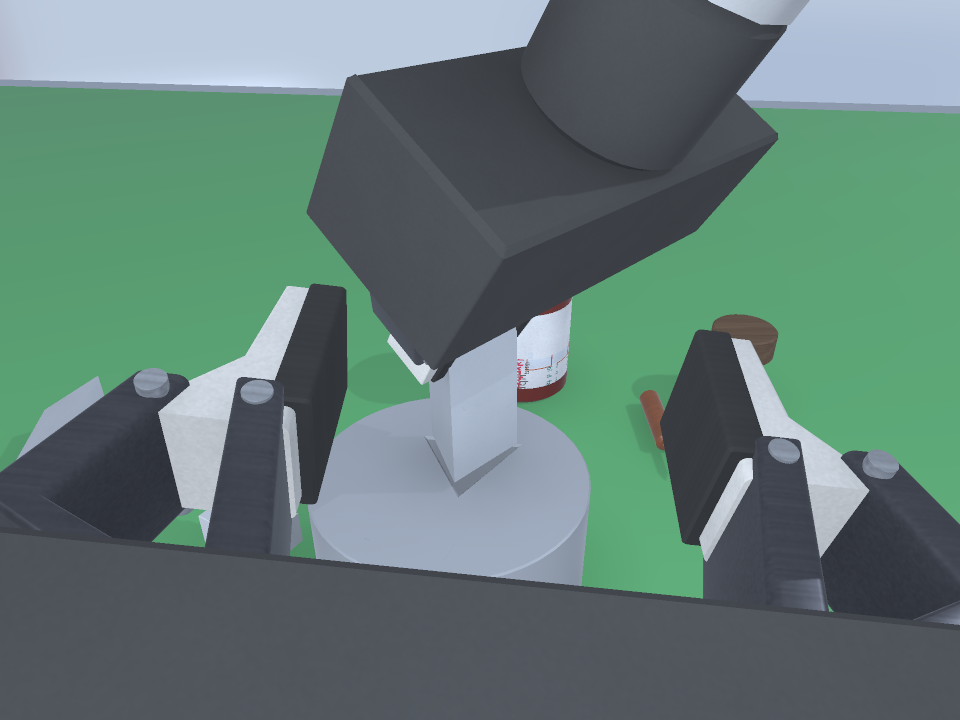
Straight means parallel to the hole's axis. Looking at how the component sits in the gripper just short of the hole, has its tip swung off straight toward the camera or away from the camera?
Its tip has swung 5° toward the camera.
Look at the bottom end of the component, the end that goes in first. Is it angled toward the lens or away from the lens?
toward
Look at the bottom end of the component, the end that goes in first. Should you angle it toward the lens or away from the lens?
away
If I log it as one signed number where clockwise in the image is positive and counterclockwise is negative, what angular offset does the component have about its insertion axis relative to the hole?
5°
